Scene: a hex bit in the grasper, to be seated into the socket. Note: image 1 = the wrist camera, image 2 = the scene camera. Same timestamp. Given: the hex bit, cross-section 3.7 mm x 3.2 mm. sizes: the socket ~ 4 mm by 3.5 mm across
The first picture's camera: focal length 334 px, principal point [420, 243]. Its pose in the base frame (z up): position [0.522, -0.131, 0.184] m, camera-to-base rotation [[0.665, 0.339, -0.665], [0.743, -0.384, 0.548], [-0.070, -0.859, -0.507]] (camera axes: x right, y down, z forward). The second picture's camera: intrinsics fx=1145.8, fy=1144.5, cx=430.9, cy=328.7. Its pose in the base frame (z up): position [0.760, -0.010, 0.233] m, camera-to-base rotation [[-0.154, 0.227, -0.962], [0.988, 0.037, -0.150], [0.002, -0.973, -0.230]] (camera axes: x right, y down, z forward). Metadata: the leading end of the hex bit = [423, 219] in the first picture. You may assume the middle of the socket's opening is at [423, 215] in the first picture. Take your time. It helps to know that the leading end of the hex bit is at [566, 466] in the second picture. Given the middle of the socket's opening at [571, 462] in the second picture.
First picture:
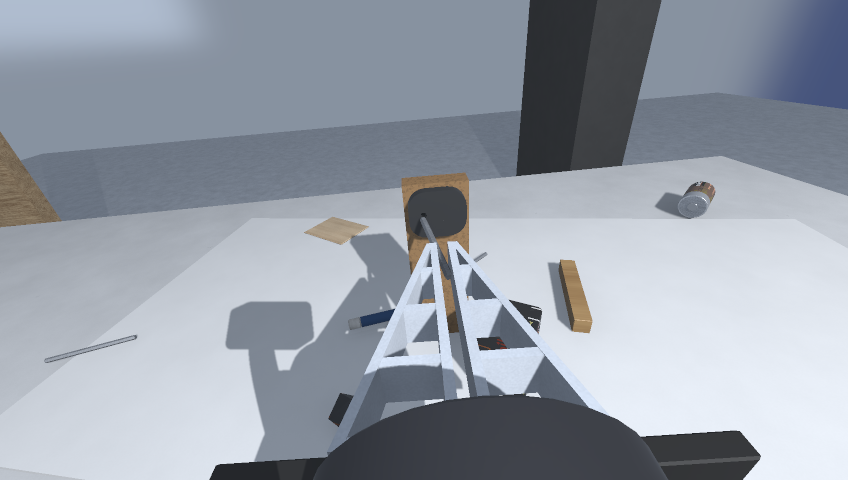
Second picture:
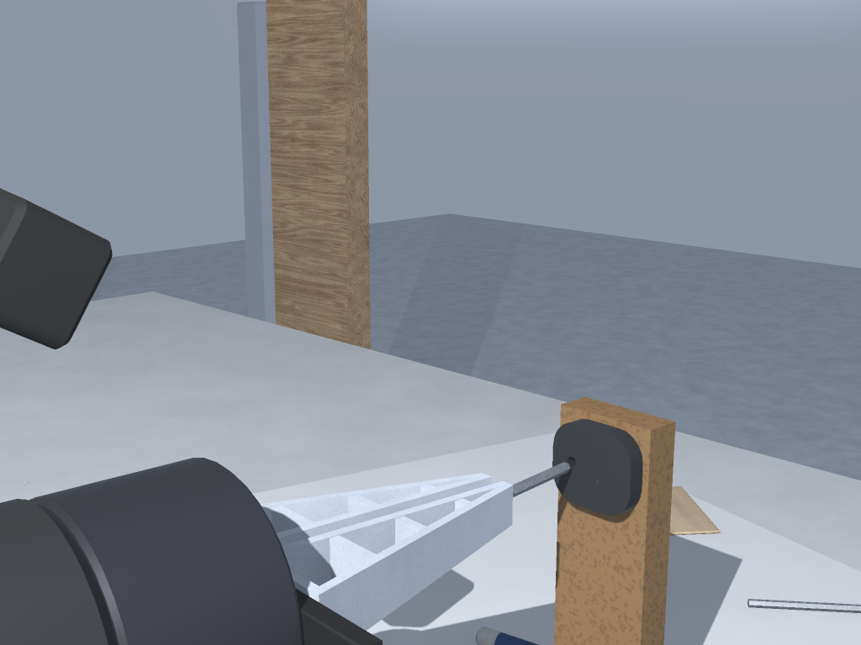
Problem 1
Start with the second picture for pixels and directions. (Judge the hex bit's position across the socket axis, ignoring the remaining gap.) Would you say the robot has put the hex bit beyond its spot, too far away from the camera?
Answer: Yes
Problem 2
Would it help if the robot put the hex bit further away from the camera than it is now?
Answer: No
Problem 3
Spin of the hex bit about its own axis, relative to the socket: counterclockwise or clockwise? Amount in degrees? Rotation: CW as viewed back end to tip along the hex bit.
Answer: Hard to tell from this view: probably between 14° clockwise and 16° counterclockwise. I'd look again from closer, or from another side.
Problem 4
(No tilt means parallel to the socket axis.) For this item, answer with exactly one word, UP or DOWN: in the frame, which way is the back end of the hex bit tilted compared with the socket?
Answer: DOWN
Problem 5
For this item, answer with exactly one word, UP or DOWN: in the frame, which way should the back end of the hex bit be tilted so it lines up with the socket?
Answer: UP
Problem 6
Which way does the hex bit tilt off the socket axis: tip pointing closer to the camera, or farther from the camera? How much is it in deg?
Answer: Farther, 7°
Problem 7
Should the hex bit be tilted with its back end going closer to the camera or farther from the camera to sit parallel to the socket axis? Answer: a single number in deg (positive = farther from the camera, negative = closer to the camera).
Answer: 7
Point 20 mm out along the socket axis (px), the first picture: [426, 232]
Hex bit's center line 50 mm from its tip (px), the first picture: [444, 266]
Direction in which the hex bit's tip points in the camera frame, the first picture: [-0.18, -0.48, 0.86]
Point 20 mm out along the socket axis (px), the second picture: [531, 476]
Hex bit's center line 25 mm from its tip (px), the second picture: [523, 486]
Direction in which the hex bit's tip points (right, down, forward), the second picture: [0.64, -0.16, 0.75]
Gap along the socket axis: 2.1 mm
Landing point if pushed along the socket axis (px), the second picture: [570, 465]
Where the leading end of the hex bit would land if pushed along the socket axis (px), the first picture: [422, 217]
